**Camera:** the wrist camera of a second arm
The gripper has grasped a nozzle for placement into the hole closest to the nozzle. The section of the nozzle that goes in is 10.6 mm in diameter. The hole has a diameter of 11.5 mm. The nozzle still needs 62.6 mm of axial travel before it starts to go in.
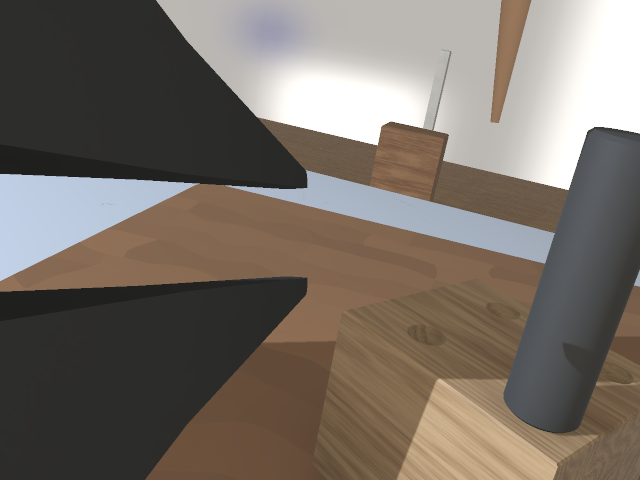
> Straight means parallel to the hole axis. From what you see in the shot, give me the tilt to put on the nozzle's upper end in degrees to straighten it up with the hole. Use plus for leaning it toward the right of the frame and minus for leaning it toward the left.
4.8°
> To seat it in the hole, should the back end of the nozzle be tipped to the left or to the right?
right
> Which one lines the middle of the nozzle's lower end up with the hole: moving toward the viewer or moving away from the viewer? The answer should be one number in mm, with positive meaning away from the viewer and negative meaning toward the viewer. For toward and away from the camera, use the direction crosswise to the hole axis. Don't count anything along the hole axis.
-2.7
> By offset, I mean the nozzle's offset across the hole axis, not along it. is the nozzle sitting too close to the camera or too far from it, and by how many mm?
too far from the camera, 2.7 mm
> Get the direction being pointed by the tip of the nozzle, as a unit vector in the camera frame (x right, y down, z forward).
[-0.11, 0.96, 0.24]
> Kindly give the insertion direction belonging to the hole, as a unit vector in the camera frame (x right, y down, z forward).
[-0.16, 0.92, 0.35]
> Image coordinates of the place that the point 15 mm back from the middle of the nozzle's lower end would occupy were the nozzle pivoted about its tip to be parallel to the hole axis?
(510, 62)
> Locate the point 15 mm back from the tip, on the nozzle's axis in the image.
(505, 62)
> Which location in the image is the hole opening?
(426, 334)
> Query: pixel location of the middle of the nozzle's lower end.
(494, 122)
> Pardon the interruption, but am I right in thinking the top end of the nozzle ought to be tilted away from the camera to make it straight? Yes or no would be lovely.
No
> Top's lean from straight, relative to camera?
5.5° away from the camera.
